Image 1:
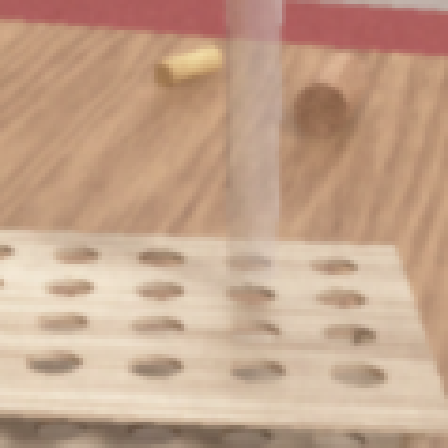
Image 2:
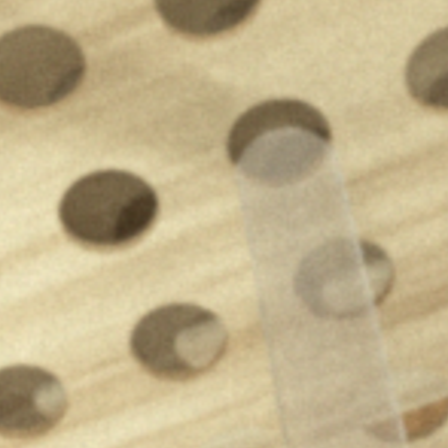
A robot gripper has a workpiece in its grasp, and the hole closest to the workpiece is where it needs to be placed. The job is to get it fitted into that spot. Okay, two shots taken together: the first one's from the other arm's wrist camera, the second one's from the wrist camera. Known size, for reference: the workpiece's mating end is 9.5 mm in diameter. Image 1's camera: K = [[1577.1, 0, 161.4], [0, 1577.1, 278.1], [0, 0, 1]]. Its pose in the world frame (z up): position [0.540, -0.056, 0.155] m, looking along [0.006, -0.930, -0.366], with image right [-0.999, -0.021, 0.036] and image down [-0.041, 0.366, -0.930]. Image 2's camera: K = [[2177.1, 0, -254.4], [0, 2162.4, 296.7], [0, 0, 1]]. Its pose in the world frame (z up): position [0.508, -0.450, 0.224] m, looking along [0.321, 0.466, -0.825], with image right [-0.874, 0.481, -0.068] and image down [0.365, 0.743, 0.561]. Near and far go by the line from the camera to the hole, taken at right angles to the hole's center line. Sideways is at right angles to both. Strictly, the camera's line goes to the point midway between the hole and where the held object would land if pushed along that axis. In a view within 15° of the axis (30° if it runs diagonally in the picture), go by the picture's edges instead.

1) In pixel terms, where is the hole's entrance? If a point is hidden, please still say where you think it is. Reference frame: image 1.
(250, 294)
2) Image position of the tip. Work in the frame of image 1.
(252, 273)
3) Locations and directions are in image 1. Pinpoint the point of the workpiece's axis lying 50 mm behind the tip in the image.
(254, 24)
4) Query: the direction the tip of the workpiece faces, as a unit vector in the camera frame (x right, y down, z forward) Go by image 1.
[0.02, 0.88, 0.47]
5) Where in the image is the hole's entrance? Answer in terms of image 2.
(279, 143)
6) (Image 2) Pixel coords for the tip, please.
(285, 164)
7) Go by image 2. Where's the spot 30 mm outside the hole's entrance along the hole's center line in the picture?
(326, 320)
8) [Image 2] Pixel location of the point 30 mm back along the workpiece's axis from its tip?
(331, 383)
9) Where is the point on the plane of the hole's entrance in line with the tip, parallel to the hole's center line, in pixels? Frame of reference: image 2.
(279, 141)
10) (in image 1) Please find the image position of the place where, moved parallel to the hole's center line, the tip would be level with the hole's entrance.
(250, 294)
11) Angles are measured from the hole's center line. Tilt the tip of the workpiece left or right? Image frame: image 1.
Left
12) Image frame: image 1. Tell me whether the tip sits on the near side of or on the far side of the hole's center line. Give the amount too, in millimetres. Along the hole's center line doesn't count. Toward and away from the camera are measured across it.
Far side, 0.1 mm
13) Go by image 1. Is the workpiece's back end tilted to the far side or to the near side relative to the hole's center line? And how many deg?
Near side, 7 deg
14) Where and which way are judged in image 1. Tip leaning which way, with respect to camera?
Away from the camera.
